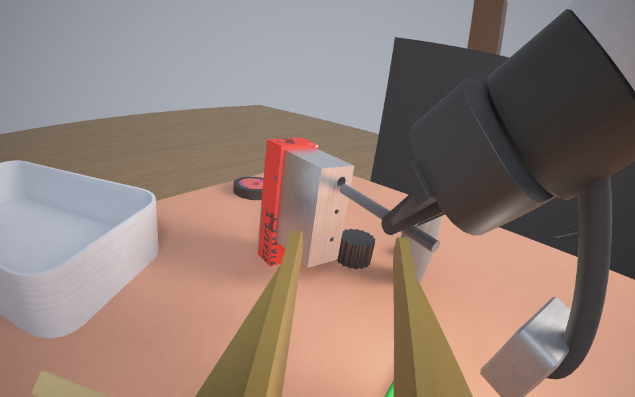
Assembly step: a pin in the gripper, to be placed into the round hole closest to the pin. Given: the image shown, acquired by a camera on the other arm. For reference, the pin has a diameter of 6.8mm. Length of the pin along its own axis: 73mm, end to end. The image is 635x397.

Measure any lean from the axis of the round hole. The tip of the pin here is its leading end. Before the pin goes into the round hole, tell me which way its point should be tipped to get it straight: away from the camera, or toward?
Away
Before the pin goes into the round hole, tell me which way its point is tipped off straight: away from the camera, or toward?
Toward
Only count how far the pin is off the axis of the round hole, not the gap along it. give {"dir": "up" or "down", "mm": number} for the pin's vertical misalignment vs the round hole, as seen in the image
{"dir": "down", "mm": 3.1}
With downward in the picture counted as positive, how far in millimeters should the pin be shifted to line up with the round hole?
-3.1 mm
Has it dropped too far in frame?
Yes
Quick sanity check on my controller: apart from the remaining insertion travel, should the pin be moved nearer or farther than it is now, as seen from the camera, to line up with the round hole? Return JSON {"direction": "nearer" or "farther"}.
{"direction": "nearer"}
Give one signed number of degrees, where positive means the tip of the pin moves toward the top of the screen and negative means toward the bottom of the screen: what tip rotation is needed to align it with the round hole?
-3
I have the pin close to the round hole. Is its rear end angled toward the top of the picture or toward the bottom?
Bottom
